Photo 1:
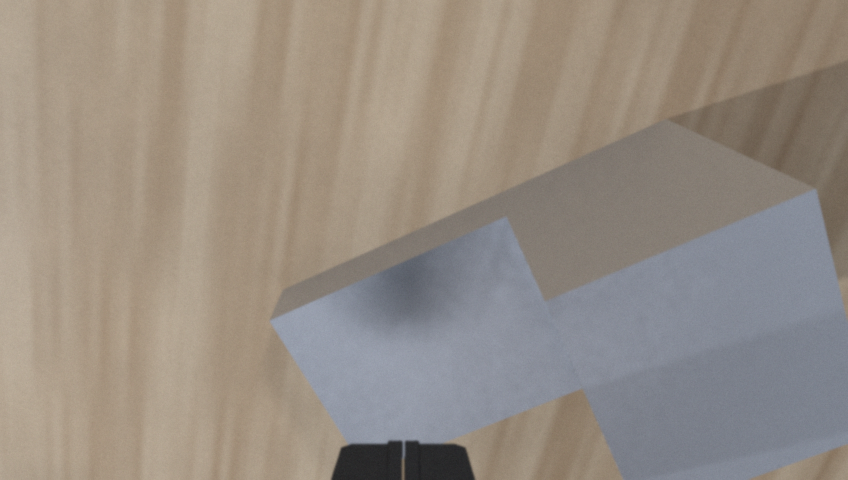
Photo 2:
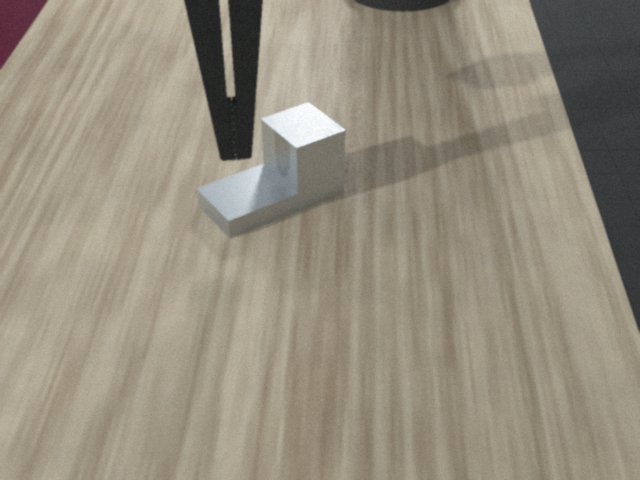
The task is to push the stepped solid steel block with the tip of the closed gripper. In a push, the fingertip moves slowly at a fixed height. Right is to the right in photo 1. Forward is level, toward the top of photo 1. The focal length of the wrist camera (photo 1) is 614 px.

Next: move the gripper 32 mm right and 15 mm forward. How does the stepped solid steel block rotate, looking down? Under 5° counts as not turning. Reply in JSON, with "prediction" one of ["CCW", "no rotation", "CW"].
{"prediction": "no rotation"}
